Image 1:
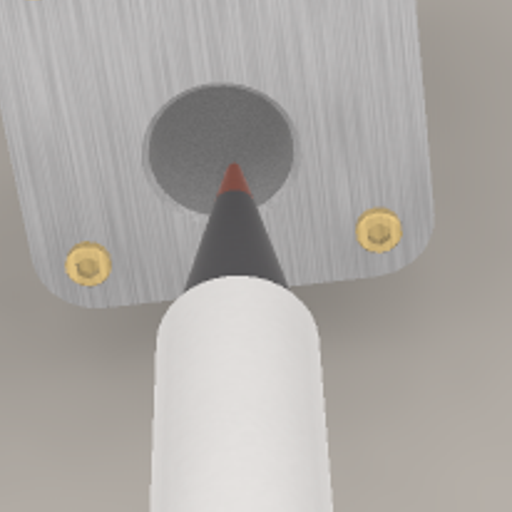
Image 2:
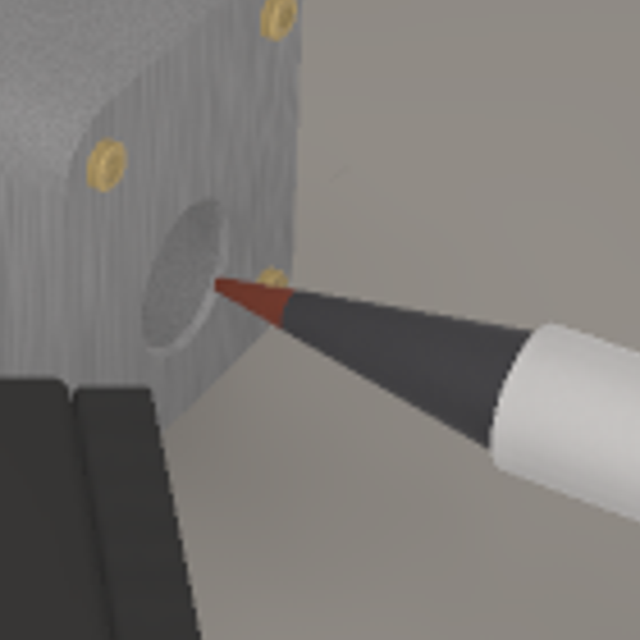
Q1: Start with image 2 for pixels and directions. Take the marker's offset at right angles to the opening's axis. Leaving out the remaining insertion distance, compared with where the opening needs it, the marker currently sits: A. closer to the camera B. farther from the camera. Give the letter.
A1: B
